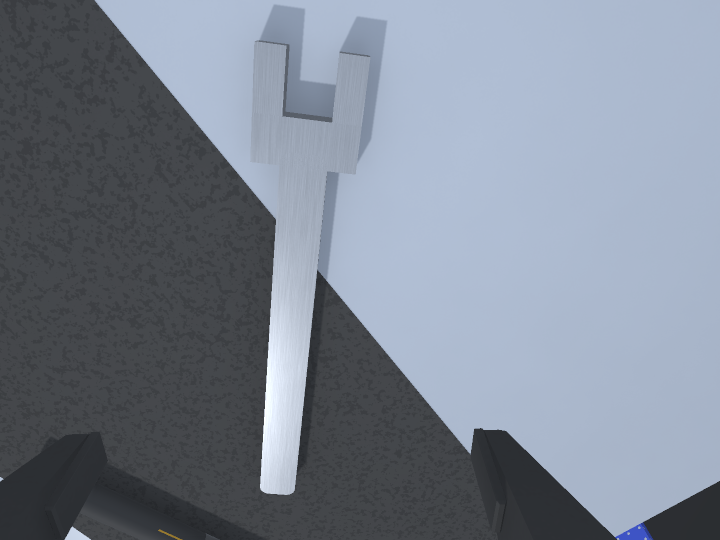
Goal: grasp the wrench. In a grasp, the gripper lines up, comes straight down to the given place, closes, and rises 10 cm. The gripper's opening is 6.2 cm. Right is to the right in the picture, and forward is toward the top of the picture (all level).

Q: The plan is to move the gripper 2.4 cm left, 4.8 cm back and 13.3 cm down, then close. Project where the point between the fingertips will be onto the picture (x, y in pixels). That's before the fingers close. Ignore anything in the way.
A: (272, 301)

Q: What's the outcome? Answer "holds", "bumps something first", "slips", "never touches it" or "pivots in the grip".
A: holds
